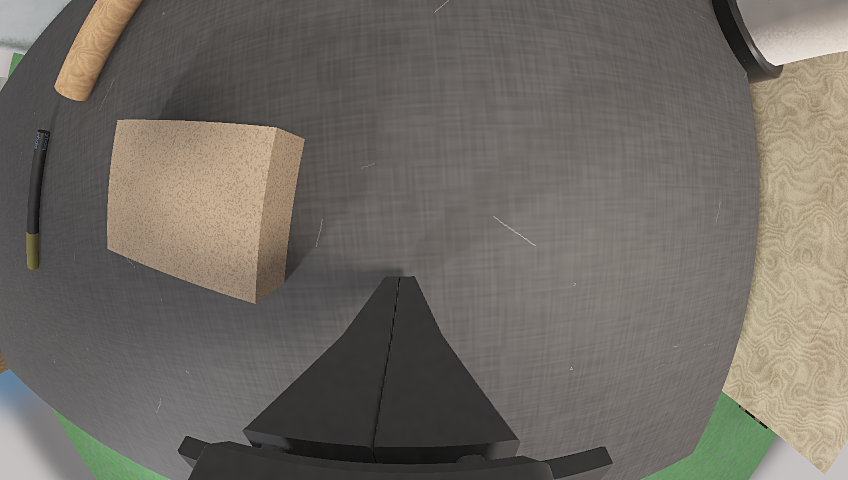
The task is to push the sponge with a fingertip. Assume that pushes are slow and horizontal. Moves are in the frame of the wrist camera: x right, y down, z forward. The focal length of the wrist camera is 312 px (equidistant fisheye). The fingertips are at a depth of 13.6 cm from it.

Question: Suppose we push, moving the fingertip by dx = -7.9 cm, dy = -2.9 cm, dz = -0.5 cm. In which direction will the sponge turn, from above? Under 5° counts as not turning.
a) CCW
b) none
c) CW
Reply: b

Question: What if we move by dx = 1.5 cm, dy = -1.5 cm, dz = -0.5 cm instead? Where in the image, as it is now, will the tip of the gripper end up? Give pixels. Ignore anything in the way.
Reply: (434, 250)

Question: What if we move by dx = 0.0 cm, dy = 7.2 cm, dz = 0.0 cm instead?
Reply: (403, 424)
